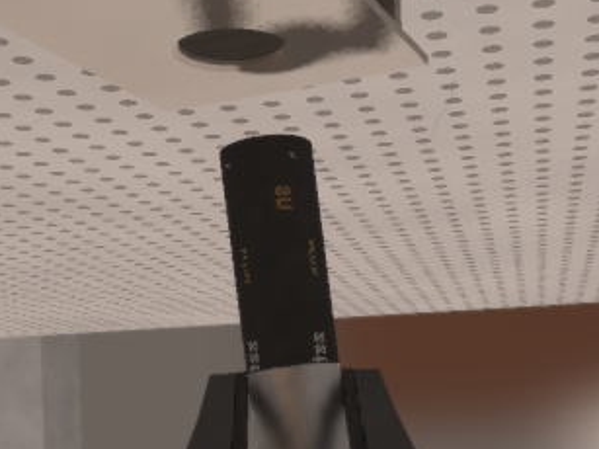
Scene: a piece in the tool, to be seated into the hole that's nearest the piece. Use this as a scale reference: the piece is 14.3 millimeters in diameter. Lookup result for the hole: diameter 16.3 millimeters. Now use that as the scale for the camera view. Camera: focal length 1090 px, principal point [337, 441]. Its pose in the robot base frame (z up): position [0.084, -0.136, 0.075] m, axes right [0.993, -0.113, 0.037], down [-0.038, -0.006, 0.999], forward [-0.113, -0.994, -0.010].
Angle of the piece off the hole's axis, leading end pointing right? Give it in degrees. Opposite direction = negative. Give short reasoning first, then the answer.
Leading end at [265, 147]
30 mm back along its center line: [289, 340]
If it were straight, that would be at [272, 342]
The difference has a component of 17.3 px right
At about 6.52 px/mm, that's 17.3 / 6.52 = 2.7 mm
Its back end leans asin(2.7 / 30) = 5° that way, so its leading end points left
Answer: -5

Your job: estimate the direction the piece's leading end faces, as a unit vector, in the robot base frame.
[-0.09, 0.01, -1.00]

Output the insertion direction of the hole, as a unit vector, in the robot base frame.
[0.00, 0.00, -1.00]

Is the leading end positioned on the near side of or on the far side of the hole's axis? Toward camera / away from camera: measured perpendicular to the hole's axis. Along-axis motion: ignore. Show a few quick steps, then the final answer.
Leading end at [265, 147], hole at [232, 51]
Gap along the axis ≈ 13.2 mm
Pushed straight in, it lands at [262, 61]
Its miss has a component of 10.4 px to the far side
Scale that way ≈ 2.4 px/mm
Offset = 10.4 / 2.4 = 4.3 mm
Answer: far side

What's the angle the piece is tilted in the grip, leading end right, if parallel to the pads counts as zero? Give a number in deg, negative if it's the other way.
-5

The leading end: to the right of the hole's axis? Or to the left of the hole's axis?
right

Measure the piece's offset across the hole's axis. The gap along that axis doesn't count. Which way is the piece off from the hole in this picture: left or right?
right
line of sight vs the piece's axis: 74 degrees
